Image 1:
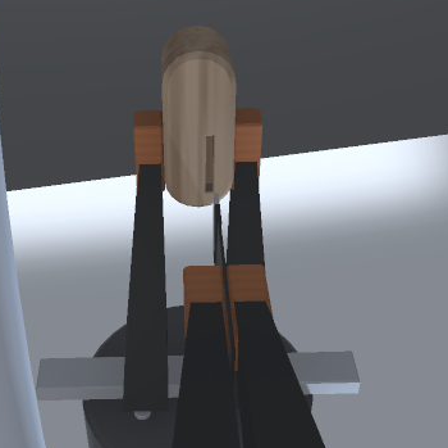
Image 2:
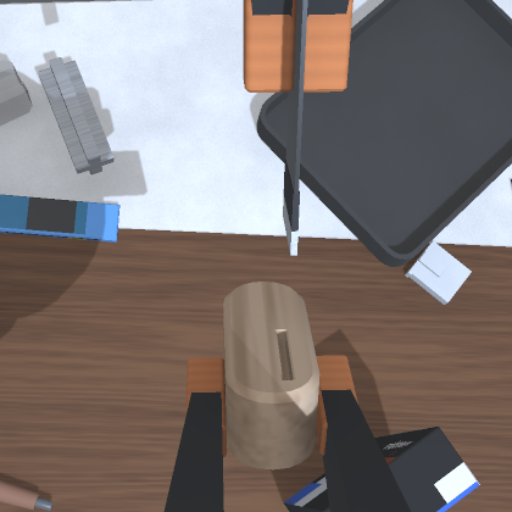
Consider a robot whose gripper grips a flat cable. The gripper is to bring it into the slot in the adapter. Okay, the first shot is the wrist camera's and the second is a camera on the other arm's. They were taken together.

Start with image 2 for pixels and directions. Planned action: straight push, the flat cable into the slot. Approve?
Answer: Yes. It's lined up and straight, so slide it straight in.
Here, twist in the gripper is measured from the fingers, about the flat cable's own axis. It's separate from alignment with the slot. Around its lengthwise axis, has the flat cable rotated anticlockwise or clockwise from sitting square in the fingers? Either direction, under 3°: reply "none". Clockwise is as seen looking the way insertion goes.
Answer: none
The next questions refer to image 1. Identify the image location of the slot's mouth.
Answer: (209, 164)
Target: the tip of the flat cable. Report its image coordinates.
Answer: (215, 222)
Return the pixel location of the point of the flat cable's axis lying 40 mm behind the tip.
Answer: (230, 359)
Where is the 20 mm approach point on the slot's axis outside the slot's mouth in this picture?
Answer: (214, 213)
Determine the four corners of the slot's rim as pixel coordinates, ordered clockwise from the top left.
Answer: (205, 136), (213, 135), (213, 192), (205, 192)
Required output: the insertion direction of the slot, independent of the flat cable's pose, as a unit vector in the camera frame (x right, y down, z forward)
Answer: [-0.01, -0.57, 0.82]
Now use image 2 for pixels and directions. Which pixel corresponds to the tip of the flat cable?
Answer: (289, 234)
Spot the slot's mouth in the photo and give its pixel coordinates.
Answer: (284, 353)
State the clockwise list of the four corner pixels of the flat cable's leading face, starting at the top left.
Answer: (282, 215), (288, 215), (297, 255), (290, 255)
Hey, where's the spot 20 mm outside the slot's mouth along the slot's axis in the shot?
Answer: (288, 252)
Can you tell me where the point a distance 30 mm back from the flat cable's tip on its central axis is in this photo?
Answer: (297, 38)
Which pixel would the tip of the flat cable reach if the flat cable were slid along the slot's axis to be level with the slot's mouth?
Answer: (284, 353)
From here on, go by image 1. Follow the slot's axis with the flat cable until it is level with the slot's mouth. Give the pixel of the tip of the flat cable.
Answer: (209, 164)
